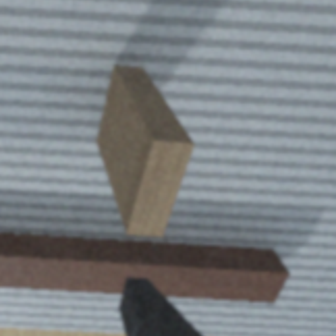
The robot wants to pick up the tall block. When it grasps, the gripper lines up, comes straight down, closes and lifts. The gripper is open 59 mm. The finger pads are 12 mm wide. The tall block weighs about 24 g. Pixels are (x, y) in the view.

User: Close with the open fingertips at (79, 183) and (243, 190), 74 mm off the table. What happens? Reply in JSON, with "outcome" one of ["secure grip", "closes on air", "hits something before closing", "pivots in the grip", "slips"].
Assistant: {"outcome": "secure grip"}
